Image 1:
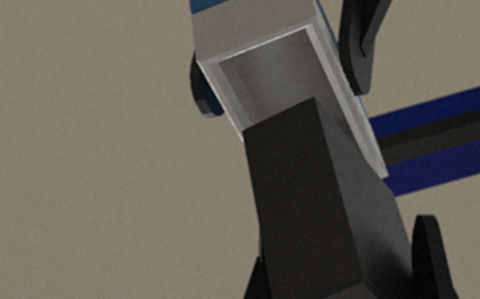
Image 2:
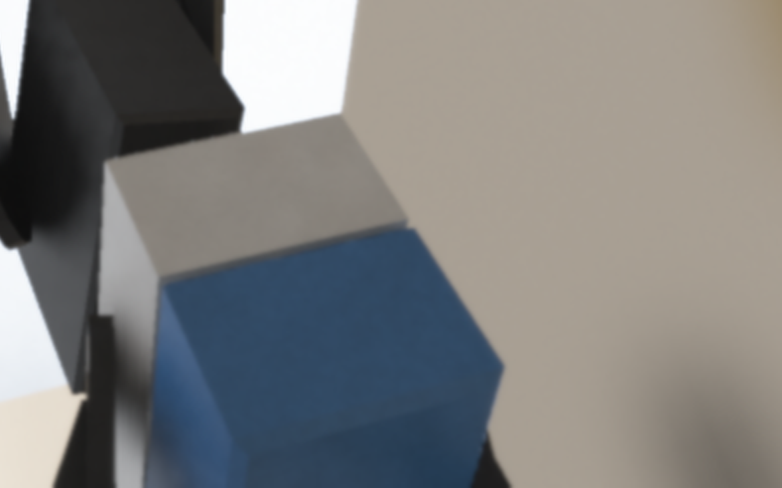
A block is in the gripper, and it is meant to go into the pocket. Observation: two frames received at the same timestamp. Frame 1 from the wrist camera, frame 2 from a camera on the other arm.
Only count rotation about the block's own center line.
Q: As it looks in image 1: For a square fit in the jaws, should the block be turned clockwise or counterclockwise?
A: clockwise
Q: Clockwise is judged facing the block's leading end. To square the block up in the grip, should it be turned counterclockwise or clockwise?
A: counterclockwise
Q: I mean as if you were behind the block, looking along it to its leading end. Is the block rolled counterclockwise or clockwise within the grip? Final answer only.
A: counterclockwise
